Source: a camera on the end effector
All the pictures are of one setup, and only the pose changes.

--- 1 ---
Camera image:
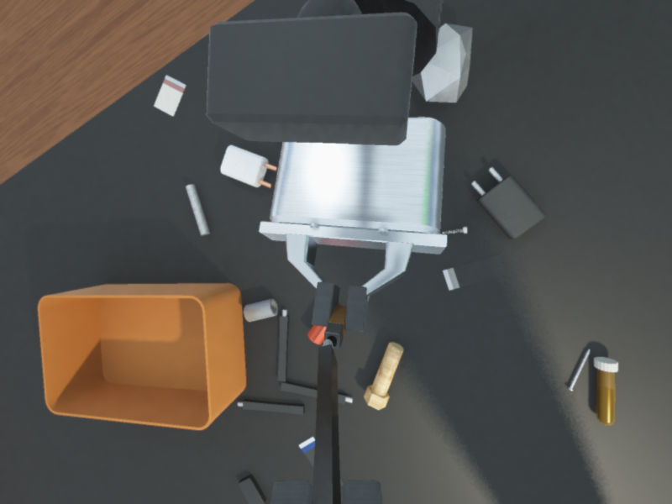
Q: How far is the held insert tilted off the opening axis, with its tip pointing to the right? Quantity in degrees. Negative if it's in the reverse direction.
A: -13

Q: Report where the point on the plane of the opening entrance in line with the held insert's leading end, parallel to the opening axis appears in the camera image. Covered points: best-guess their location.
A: [329, 340]

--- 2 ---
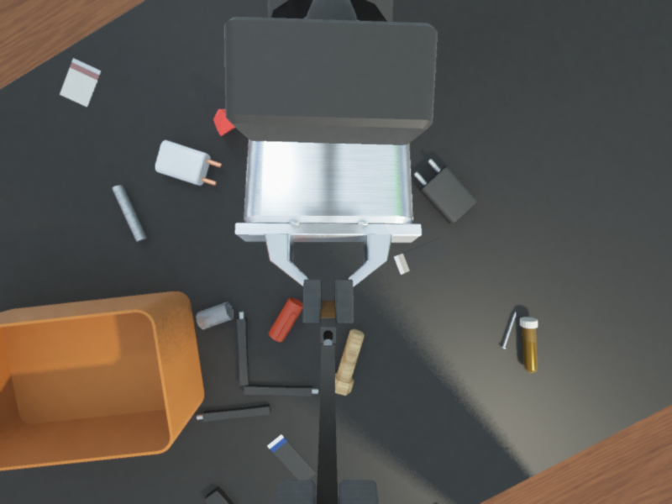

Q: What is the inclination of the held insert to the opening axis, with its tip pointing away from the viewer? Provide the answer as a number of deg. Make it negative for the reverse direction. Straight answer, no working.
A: 0

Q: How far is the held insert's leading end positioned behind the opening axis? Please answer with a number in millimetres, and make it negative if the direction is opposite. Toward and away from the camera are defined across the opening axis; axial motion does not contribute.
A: 0.0

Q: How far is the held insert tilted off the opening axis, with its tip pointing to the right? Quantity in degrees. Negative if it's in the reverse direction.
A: 0

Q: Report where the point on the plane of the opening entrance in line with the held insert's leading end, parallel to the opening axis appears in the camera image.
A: [328, 335]

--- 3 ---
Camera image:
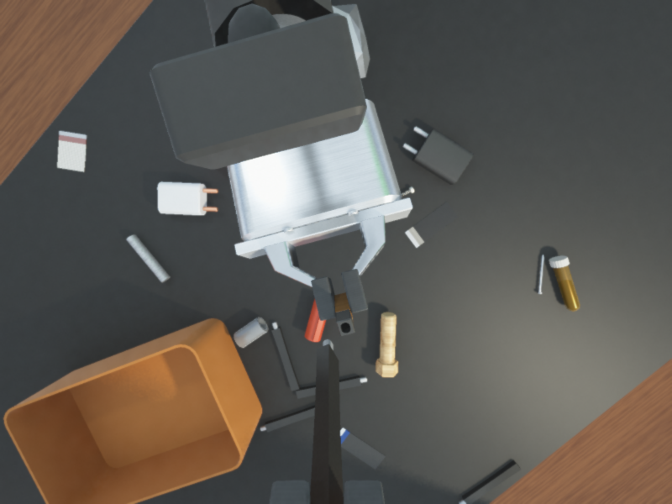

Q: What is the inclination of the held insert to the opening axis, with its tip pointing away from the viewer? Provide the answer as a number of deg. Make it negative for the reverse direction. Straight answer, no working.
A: 1

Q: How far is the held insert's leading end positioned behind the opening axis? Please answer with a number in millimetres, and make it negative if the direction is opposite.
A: 0.2

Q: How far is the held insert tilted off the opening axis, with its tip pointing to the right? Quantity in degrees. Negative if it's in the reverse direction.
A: 1

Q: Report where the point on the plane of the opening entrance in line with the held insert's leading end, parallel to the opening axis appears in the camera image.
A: [327, 329]

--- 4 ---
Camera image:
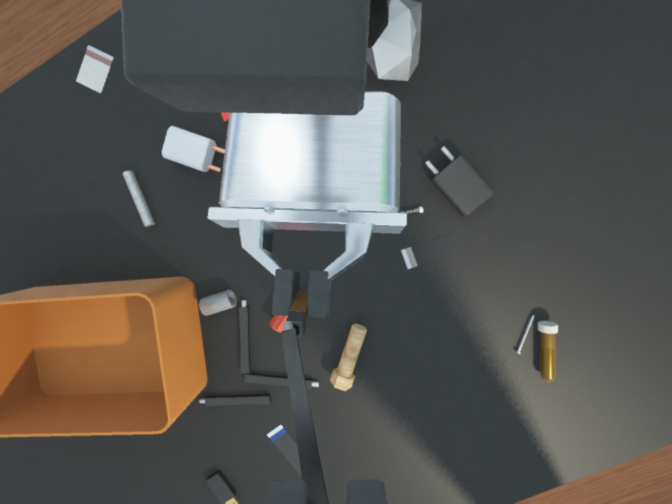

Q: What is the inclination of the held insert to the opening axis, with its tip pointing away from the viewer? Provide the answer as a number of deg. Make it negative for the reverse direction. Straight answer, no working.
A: -3

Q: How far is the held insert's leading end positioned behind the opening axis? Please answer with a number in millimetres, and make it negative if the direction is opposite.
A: -2.0

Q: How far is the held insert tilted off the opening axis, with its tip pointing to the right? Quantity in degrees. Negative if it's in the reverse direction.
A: -20

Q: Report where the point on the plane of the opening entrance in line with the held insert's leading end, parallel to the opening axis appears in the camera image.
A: [288, 324]

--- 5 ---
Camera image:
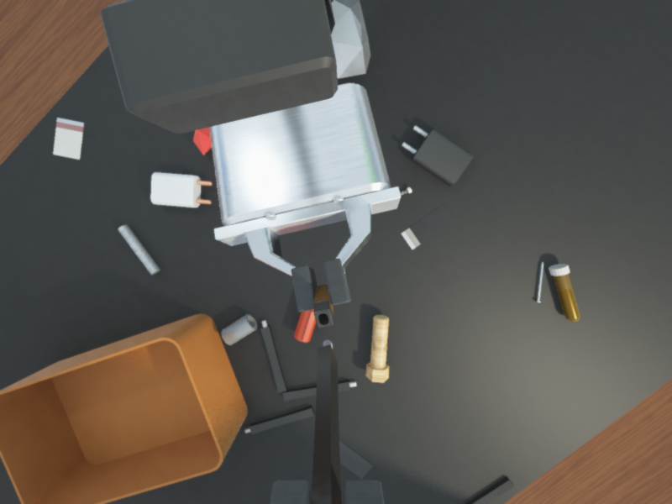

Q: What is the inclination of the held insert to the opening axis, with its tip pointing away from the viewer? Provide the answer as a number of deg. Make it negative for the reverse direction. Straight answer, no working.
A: 0

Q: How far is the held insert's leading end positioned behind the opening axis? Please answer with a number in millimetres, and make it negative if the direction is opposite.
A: 9.6

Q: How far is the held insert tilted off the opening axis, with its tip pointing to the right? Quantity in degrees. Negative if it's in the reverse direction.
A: 0

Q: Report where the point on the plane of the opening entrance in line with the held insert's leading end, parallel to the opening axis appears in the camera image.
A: [327, 338]

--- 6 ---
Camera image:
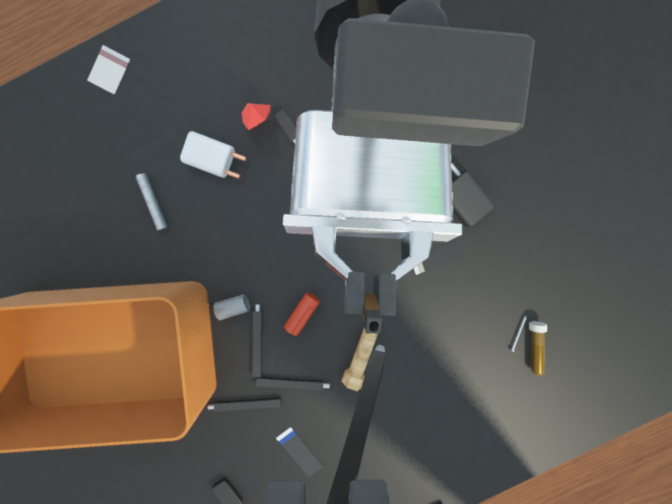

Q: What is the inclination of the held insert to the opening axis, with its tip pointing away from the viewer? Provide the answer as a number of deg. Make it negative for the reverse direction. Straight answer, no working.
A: 5

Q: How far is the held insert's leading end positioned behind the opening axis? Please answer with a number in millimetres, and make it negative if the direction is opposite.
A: 1.6

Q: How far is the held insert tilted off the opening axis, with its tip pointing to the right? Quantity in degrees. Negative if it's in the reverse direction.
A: 17

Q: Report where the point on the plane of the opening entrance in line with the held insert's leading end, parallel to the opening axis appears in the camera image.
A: [375, 329]

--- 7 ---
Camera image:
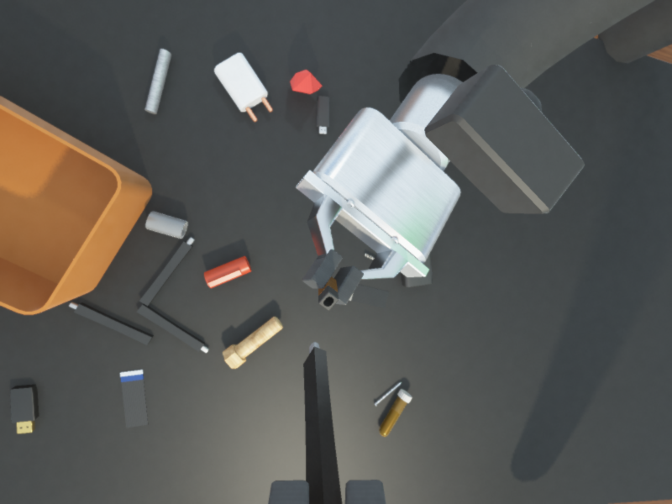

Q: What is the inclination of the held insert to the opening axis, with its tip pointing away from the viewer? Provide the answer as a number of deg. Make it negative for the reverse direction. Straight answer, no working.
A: -2

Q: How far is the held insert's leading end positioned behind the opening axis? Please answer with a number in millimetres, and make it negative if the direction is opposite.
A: 7.8

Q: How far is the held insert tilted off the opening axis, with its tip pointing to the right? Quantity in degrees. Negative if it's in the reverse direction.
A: -3

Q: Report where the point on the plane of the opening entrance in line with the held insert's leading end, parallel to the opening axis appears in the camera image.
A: [314, 316]

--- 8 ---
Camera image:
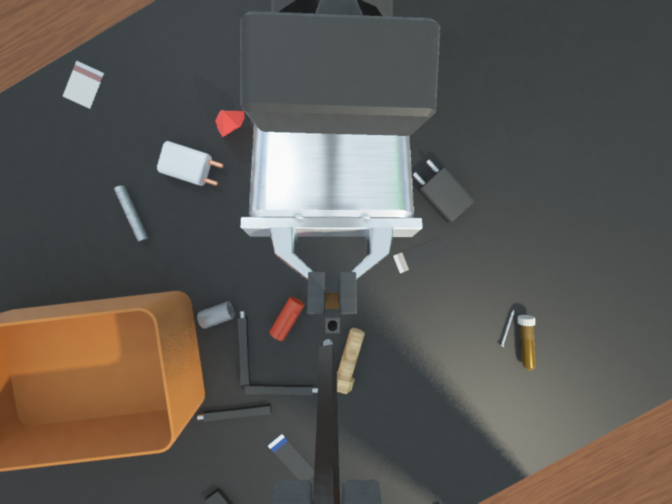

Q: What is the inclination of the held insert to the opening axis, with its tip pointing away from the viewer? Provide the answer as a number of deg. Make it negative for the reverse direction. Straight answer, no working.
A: -1

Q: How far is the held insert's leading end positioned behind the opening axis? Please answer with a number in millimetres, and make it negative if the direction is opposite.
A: 2.4

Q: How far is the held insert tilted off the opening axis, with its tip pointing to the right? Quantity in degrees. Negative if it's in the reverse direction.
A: 1

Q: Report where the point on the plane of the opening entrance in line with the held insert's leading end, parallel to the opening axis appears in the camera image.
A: [327, 330]
